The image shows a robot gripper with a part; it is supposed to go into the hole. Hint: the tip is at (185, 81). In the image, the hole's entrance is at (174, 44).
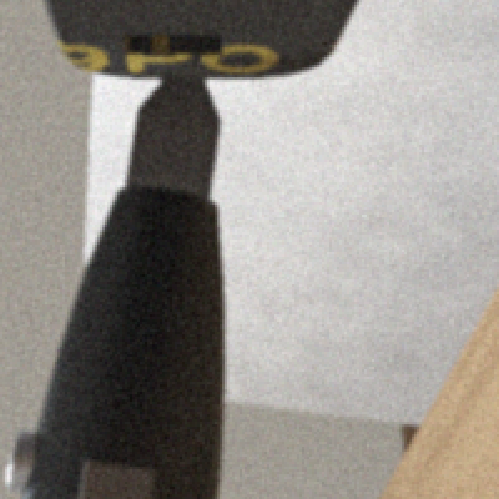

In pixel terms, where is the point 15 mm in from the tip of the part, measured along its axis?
(147, 324)
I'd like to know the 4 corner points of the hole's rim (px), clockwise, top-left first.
(123, 34), (225, 34), (222, 54), (125, 54)
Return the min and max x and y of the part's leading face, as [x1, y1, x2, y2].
[166, 74, 205, 89]
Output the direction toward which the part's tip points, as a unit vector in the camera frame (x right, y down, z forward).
[0.15, -0.96, 0.25]
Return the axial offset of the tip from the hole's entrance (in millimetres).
1
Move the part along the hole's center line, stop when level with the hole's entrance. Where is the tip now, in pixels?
(185, 64)
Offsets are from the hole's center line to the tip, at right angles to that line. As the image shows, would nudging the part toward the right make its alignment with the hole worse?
Yes
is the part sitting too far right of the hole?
yes
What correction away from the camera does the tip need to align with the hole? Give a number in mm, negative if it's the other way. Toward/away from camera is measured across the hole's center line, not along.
-4
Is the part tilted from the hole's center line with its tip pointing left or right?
right
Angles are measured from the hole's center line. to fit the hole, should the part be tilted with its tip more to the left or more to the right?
left
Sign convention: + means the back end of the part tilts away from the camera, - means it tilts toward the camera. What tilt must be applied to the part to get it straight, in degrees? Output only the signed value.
+6
